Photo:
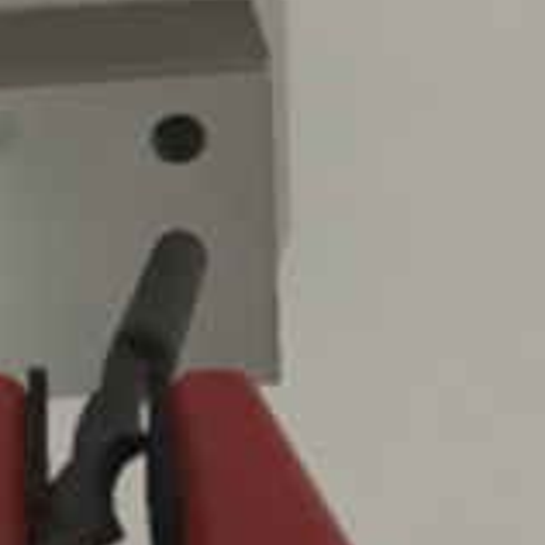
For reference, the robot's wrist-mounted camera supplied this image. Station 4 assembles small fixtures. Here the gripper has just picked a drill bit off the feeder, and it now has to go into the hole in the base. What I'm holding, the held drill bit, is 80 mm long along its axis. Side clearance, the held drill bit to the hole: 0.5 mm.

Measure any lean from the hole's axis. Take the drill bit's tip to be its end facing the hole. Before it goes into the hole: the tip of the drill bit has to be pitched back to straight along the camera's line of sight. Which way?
Toward the lens

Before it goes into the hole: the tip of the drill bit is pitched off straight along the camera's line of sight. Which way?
Away from the lens

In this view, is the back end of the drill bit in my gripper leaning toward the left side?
Yes

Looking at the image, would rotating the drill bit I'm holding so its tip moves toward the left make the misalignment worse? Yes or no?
No

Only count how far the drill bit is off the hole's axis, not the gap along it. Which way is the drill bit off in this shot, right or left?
It's off to the left.

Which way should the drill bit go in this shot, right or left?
It should go right.

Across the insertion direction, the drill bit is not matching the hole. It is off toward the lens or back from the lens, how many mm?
Toward the lens, 1.4 mm.

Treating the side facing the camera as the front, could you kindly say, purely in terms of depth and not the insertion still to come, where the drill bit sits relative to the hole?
In front of it
